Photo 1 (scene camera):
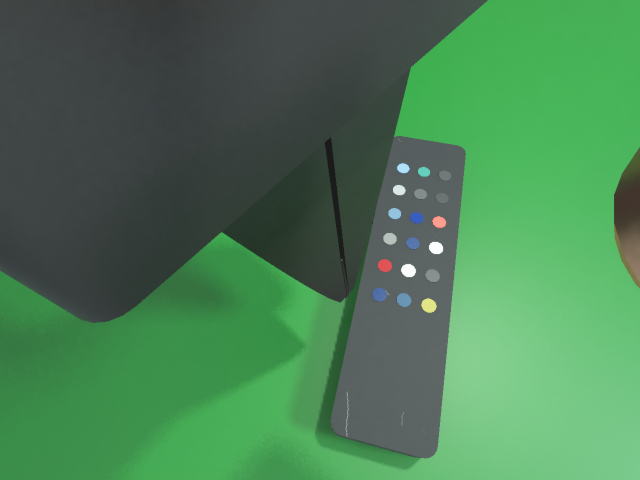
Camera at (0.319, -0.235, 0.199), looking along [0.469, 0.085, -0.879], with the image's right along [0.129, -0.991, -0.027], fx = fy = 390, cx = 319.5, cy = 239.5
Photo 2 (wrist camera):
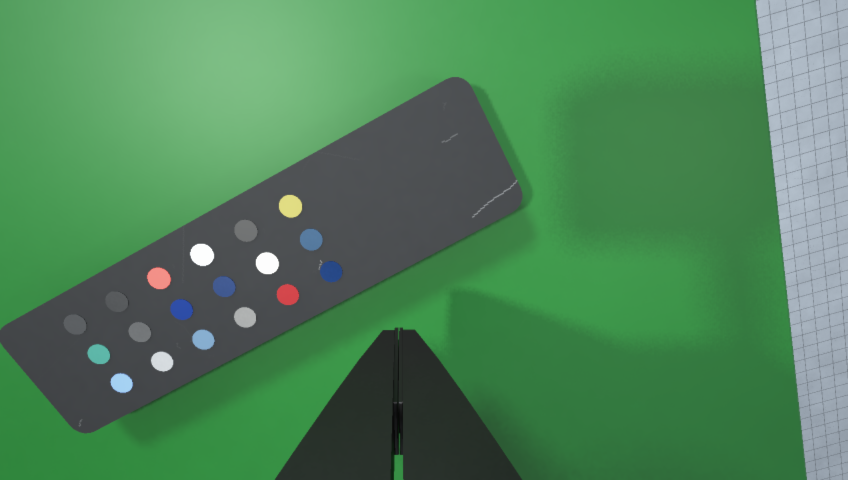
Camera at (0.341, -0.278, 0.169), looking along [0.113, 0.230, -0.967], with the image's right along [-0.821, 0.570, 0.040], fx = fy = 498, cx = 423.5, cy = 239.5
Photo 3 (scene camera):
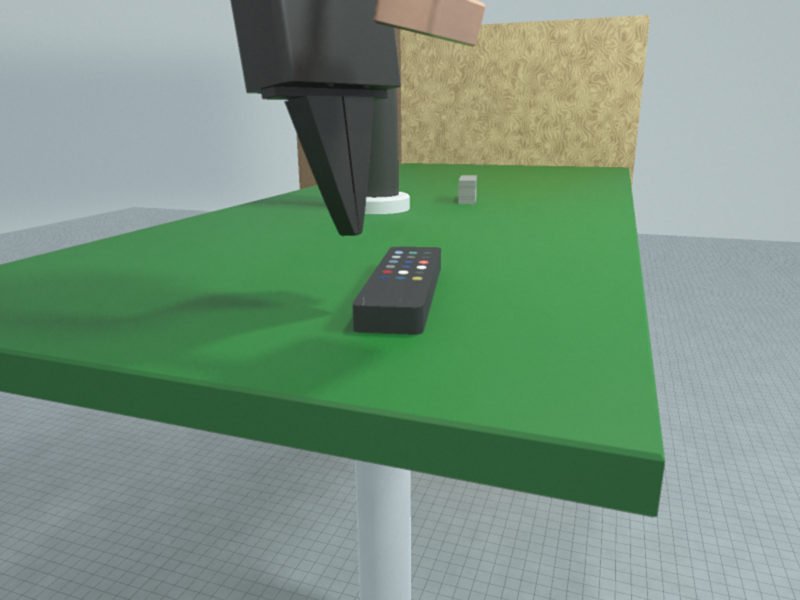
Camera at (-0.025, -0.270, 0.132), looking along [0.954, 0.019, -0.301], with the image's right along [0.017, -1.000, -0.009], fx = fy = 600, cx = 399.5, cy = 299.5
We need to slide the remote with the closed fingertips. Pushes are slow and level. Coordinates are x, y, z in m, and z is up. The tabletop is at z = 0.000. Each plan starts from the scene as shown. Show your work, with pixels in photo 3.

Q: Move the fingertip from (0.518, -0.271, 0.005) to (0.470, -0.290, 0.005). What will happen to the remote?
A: Center of mass: (404, 282)
Path: (412, 253) to (434, 266)
Looking along the push, its line passes 0.046 m left of the center of mass.
Pushing on the left turns it clockwise.
Answer: It slides, and turns clockwise by about 10° (seen from above).

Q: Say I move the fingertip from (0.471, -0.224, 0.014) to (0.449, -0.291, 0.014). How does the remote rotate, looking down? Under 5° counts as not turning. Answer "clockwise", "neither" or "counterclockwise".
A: Center of mass: (404, 282)
Path: (356, 256) to (436, 262)
Looking along the push, its line passes 0.048 m left of the center of mass.
Pushing on the left turns it clockwise.
Answer: clockwise

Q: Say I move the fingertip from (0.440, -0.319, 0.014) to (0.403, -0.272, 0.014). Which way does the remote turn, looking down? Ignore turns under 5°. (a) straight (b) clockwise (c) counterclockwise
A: Center of mass: (404, 282)
Path: (472, 265) to (413, 277)
Looking along the push, its line passes 0.008 m left of the center of mass.
The fingertip meets that side 45° from head-on, so it slides along it, and the force ends up near the center of mass.
Answer: a
